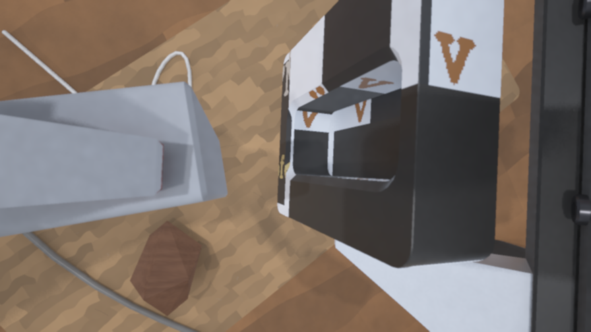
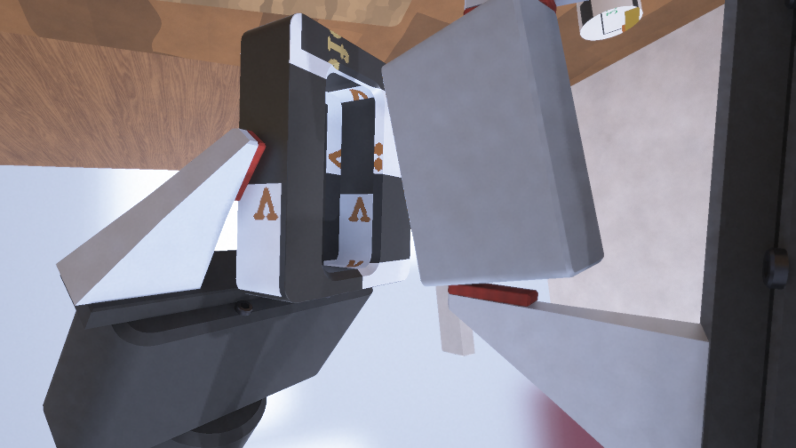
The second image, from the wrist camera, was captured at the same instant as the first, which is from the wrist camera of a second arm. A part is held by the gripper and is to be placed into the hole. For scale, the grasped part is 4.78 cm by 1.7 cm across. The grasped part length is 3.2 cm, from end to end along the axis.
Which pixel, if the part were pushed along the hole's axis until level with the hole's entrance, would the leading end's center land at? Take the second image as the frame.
(337, 179)
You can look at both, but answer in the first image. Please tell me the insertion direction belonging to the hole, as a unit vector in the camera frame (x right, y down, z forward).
[0.93, 0.04, 0.35]
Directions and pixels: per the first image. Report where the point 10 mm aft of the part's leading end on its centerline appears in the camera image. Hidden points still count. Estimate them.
(166, 165)
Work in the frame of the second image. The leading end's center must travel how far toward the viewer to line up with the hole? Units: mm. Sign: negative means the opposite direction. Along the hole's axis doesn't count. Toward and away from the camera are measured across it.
-7.9
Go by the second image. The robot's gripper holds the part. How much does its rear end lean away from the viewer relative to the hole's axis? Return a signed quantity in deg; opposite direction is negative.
-10
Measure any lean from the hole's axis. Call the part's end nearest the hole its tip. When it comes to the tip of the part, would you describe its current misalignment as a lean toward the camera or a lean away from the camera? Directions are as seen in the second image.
Away
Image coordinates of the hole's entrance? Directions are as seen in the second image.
(356, 175)
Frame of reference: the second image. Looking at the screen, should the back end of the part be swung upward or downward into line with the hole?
downward
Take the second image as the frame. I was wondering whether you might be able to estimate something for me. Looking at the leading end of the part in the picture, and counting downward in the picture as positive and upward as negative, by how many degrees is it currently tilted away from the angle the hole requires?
+12°
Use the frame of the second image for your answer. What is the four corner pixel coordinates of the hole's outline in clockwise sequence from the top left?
(331, 66), (381, 91), (376, 267), (326, 274)
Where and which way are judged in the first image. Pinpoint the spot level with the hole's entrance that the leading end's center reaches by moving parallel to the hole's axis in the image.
(324, 164)
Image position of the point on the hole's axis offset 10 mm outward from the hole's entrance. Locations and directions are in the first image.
(284, 129)
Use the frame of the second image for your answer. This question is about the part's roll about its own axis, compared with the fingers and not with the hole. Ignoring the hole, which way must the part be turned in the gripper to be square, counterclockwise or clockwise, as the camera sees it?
It must be turned clockwise in the gripper.
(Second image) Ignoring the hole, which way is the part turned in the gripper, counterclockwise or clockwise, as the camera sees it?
It's turned counterclockwise in the gripper.
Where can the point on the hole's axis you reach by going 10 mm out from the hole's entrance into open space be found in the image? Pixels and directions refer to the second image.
(386, 174)
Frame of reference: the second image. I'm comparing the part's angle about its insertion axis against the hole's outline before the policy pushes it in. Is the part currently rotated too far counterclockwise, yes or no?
Yes.
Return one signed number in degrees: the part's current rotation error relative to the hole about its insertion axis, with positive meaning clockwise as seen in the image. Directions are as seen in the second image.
-6
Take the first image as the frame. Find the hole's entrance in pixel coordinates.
(322, 133)
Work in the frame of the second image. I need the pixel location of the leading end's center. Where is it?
(424, 175)
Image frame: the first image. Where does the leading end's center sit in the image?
(215, 158)
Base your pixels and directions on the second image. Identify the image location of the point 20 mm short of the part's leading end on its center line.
(503, 150)
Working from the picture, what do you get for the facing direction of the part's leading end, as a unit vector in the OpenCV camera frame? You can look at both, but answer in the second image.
[-0.70, 0.15, 0.69]
